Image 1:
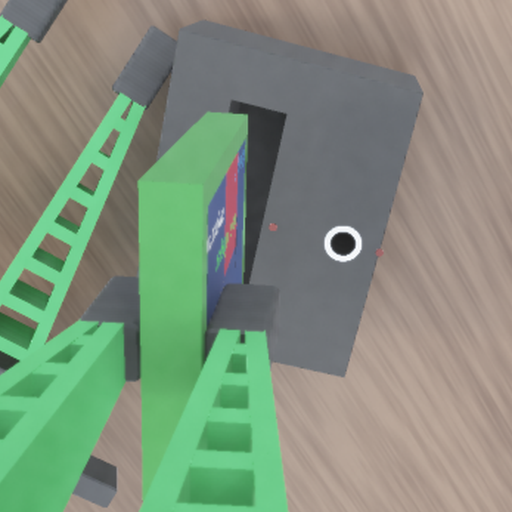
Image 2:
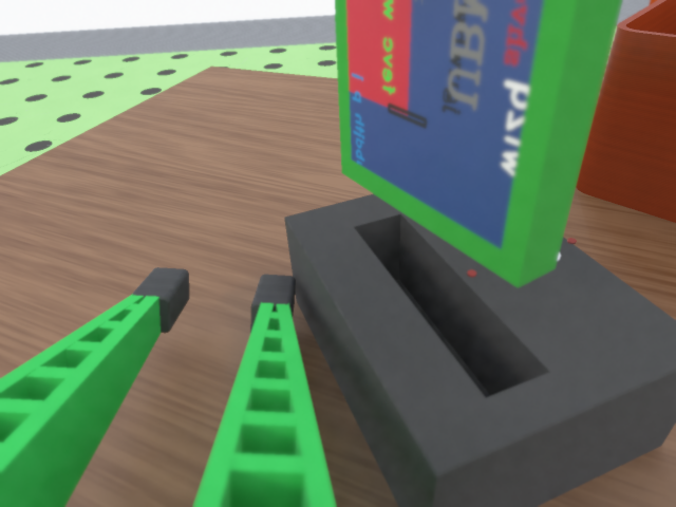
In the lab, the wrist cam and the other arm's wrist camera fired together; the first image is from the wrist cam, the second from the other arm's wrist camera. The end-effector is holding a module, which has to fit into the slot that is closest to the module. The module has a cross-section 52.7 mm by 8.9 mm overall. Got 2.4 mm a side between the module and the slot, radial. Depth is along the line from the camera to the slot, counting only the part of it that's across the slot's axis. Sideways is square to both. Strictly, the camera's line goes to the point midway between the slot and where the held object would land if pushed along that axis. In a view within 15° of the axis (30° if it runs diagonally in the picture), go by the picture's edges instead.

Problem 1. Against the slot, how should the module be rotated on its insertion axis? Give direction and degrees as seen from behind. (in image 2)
Clockwise 10°
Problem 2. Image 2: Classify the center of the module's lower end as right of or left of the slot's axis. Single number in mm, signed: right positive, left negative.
-1.9
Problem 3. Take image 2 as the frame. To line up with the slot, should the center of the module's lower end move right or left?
Right
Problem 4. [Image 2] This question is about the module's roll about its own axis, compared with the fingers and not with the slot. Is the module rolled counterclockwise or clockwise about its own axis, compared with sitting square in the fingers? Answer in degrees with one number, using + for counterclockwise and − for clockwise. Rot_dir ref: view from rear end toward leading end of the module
0
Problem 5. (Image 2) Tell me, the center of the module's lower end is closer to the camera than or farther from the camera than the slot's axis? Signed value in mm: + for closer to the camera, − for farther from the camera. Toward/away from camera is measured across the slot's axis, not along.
-2.2
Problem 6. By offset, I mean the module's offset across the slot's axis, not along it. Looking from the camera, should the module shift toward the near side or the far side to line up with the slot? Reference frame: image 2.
Near side
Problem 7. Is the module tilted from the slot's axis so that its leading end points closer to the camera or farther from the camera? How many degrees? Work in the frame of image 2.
3 degrees closer
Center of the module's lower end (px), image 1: [225, 228]
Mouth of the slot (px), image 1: [235, 217]
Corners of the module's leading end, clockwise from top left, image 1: [207, 111], [248, 114], [242, 335], [204, 333]
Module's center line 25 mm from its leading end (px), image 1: [210, 263]
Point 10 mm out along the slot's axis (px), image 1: [229, 230]
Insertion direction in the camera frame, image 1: [-0.02, -0.34, 0.94]
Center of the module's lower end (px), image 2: [430, 212]
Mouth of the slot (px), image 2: [434, 286]
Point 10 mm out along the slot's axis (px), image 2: [437, 250]
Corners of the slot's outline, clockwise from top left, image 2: [353, 227], [400, 213], [550, 371], [485, 398]
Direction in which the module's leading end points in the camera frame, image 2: [0.04, 0.82, 0.57]
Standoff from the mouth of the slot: 17.5 mm
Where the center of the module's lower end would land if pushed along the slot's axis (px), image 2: [425, 279]
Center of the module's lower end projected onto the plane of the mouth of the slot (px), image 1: [236, 206]
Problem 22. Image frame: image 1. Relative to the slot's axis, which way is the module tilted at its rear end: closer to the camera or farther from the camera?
Closer
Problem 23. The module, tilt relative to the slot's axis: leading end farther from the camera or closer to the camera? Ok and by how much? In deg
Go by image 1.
3 degrees farther
